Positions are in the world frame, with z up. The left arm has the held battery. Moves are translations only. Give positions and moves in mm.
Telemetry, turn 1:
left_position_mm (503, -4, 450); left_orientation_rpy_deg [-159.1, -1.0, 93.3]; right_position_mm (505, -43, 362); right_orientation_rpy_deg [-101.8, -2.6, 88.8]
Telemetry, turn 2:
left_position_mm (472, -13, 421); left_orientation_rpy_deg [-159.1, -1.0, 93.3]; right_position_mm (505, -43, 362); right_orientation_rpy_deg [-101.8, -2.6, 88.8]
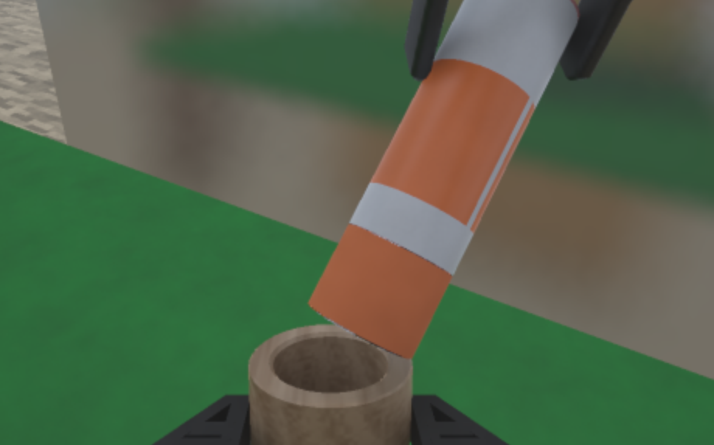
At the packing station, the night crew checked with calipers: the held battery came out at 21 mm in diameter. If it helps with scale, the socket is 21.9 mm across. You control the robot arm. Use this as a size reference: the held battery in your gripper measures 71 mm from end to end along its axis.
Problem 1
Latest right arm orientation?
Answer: [-101.8, -2.6, 88.8]
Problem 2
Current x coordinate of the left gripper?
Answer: 472
